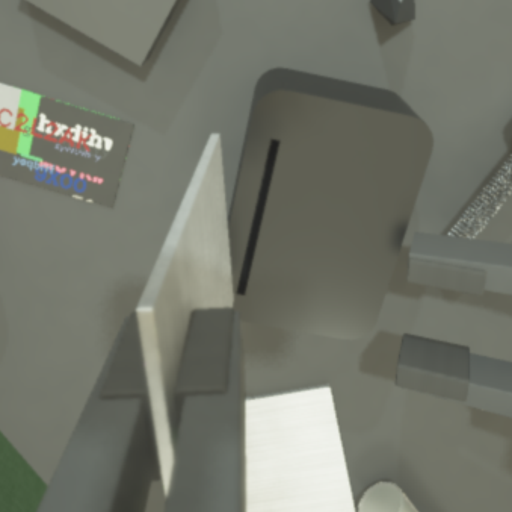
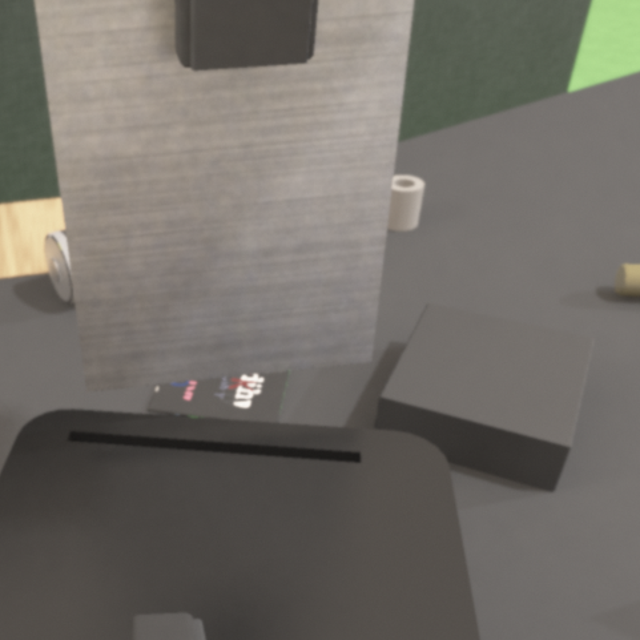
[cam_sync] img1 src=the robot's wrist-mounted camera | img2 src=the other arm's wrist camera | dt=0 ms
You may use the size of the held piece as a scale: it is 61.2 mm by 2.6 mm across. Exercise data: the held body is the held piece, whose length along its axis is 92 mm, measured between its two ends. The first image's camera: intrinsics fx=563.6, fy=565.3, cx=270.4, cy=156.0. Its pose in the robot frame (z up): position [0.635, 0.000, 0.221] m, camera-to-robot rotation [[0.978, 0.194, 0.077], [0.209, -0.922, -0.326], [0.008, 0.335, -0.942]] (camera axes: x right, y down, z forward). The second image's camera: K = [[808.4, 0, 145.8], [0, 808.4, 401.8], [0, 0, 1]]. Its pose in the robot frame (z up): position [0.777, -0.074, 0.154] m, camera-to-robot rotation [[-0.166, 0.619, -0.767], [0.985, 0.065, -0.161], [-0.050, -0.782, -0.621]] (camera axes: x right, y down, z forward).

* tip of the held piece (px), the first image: (223, 221)
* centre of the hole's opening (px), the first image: (257, 221)
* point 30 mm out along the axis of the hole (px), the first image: (255, 264)
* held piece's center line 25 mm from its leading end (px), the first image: (213, 260)
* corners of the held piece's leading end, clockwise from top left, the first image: (211, 134), (219, 133), (233, 299), (226, 299)
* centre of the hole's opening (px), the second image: (210, 446)
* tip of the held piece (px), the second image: (228, 374)
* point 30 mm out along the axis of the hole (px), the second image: (210, 327)
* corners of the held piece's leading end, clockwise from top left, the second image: (86, 385), (367, 356), (371, 362), (86, 392)
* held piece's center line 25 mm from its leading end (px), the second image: (228, 268)
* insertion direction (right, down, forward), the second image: [0.05, 0.78, 0.62]
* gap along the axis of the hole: 10 mm
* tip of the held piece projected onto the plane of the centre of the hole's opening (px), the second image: (228, 411)
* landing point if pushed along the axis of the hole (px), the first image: (225, 208)
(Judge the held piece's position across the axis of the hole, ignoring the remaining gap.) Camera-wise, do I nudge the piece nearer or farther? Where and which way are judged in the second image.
nearer
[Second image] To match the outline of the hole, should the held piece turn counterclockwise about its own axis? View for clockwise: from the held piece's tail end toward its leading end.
no
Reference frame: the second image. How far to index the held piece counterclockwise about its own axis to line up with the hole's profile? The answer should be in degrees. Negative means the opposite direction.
-15
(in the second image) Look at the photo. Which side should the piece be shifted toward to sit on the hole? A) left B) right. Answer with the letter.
A
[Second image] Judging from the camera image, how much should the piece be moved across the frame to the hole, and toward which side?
4 mm toward the left
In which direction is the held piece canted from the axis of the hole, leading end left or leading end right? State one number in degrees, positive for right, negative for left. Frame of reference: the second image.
1
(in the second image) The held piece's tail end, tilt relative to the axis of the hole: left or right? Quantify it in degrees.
left, 1°
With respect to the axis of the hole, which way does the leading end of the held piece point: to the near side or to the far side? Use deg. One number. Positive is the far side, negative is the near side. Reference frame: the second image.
-2
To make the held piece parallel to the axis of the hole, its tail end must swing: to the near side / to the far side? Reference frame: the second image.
near side
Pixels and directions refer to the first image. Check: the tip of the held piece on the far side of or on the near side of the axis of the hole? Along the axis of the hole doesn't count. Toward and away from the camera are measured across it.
near side
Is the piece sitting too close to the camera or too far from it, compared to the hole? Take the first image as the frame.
Too close
